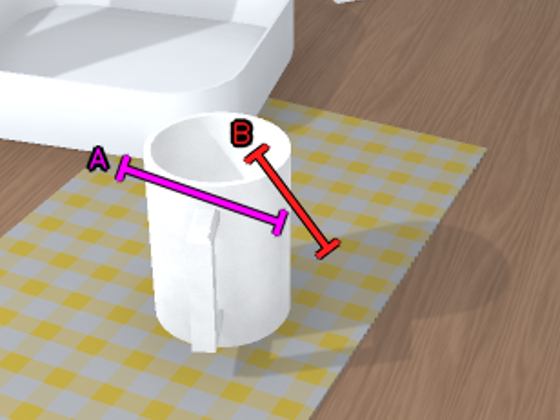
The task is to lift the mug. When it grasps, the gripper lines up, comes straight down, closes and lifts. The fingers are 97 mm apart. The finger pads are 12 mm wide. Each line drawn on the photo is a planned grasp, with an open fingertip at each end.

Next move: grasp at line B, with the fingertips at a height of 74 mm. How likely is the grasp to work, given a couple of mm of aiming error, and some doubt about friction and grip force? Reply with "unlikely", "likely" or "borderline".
unlikely
